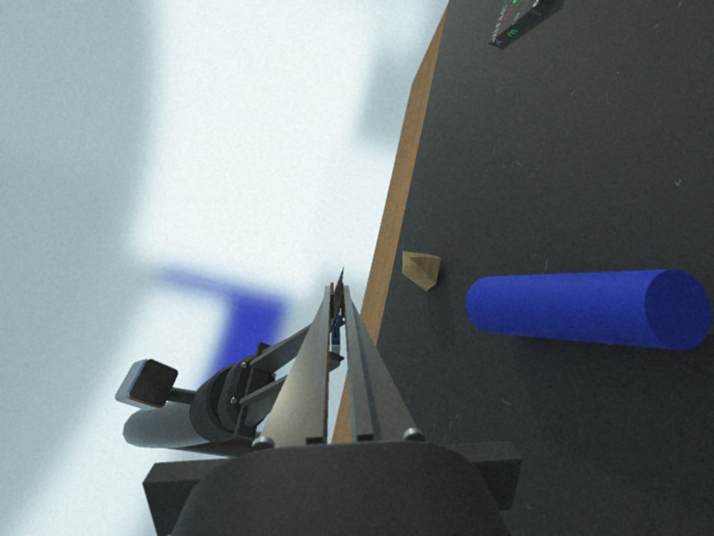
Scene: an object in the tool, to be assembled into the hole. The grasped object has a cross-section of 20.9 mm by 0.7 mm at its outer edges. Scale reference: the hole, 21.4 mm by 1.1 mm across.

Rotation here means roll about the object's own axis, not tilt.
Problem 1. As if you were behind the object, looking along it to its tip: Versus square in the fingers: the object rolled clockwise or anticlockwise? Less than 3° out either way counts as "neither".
Clockwise
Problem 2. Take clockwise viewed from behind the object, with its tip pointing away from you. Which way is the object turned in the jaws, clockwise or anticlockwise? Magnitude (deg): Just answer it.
Clockwise, 16°
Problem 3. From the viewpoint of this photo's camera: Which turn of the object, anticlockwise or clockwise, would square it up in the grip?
Anticlockwise
